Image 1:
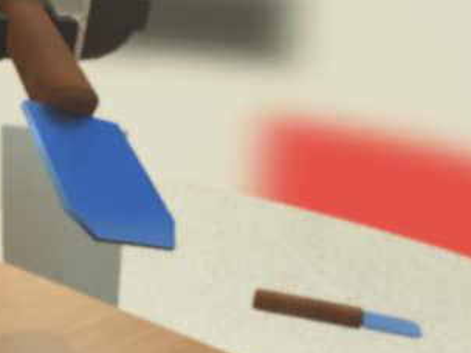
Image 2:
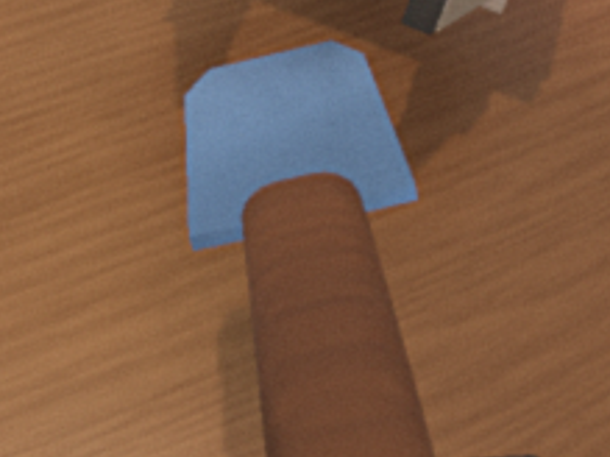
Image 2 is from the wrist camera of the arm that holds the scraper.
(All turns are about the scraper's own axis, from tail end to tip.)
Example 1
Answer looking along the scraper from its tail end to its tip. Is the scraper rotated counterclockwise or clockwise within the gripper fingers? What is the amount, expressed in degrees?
15.9° counterclockwise
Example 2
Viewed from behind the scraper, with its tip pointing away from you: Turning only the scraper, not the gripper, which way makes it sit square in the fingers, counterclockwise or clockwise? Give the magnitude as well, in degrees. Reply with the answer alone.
15.9° clockwise
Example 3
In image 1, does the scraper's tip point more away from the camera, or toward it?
Toward
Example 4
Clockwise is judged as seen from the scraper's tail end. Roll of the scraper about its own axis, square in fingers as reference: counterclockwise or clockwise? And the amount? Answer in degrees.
15.9° counterclockwise
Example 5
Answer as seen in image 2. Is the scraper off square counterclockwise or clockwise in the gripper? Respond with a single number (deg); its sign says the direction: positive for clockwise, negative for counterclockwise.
-15.9
